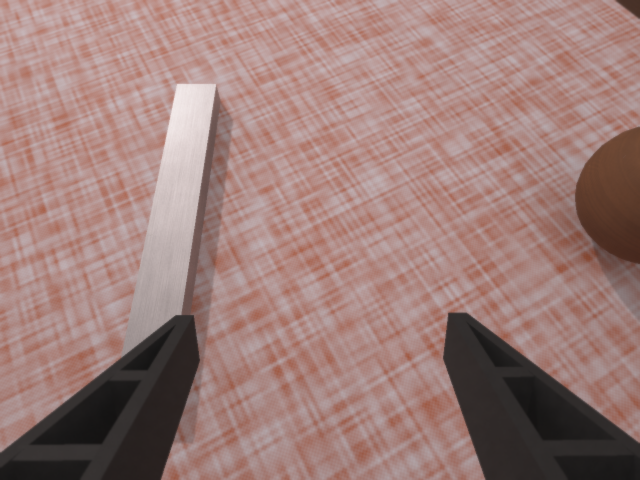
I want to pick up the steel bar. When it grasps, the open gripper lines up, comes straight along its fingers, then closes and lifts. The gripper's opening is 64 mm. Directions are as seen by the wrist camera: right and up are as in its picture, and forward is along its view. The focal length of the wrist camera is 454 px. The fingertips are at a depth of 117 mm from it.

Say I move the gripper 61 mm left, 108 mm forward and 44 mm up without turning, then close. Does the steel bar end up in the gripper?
No.
